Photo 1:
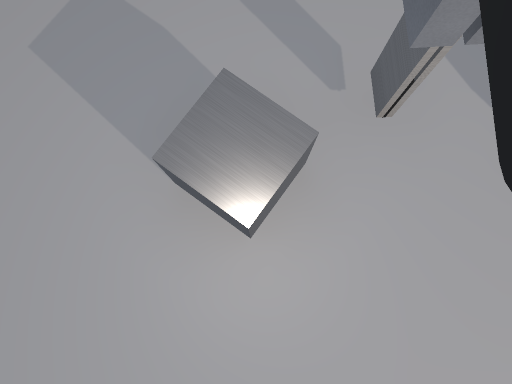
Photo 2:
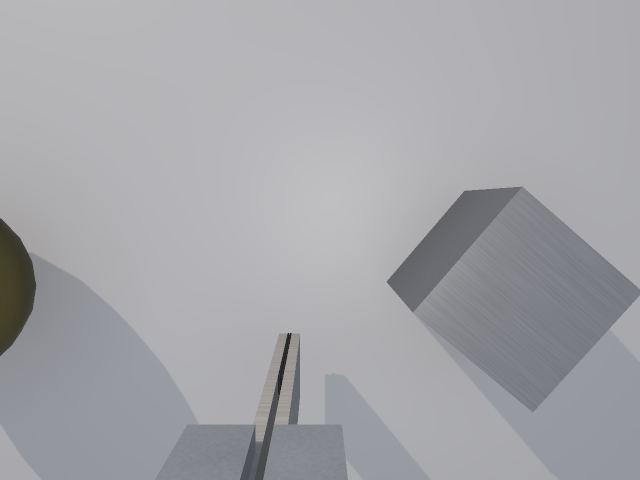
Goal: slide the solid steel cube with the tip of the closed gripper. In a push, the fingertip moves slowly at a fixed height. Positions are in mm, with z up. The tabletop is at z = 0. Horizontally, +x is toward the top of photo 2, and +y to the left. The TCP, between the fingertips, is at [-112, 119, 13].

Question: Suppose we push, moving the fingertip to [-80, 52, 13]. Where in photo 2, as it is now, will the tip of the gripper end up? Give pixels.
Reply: [475, 276]

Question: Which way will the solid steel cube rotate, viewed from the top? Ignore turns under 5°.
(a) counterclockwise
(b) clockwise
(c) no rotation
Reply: b
